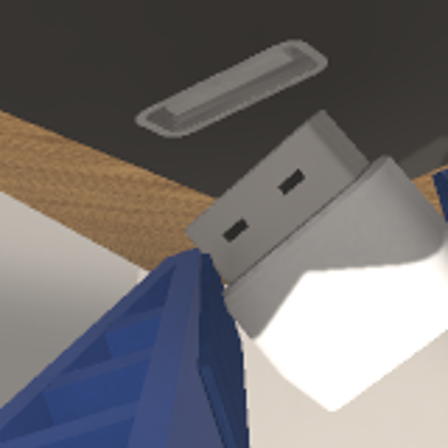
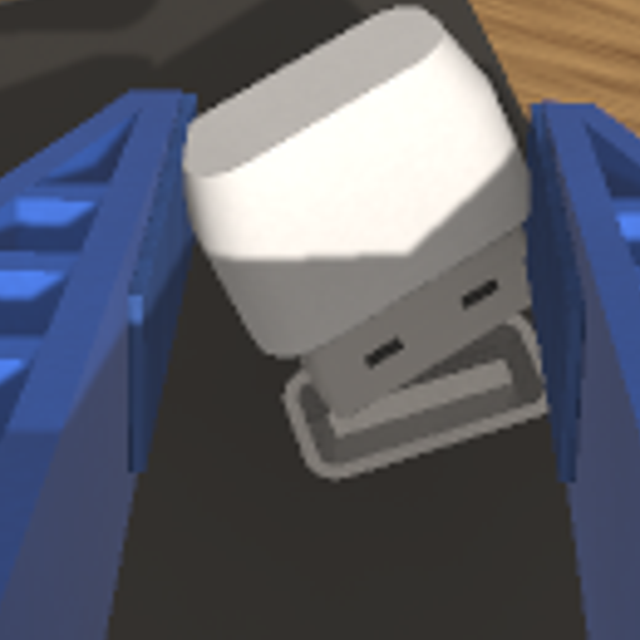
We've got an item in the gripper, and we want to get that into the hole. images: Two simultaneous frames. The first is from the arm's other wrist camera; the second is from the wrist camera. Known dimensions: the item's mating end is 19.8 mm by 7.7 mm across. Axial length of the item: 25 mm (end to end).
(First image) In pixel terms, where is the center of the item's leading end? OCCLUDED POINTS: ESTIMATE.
(252, 169)

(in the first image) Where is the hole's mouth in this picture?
(231, 91)

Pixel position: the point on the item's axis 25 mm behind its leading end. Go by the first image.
(404, 348)

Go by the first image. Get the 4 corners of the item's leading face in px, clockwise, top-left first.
(179, 233), (304, 122), (325, 105), (205, 212)

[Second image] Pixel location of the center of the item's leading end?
(430, 334)

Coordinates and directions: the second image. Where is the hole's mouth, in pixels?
(421, 392)

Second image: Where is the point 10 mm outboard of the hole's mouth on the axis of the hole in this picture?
(430, 333)

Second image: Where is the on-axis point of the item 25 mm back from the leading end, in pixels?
(309, 89)

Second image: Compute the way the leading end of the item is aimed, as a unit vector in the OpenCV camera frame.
[0.36, 0.81, 0.46]

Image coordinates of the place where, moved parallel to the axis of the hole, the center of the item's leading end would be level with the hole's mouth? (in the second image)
(421, 392)

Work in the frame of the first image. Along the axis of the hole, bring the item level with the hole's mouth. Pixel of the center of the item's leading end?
(231, 91)

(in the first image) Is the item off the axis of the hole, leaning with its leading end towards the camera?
Yes

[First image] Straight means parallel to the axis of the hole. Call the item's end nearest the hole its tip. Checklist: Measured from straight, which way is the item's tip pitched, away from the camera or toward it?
The tip is pitched 20° toward the camera.

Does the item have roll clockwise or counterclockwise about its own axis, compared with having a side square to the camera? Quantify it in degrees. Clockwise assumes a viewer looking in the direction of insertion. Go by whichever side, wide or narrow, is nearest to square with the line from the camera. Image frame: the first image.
Counterclockwise, 25 degrees

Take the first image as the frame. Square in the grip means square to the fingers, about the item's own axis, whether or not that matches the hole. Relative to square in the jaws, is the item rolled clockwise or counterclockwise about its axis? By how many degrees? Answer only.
Counterclockwise, 24 degrees

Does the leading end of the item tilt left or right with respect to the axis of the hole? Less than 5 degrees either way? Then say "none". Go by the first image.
Left

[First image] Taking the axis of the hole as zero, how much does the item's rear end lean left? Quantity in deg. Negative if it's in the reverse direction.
-26

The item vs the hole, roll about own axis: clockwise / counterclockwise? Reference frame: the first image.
Counterclockwise
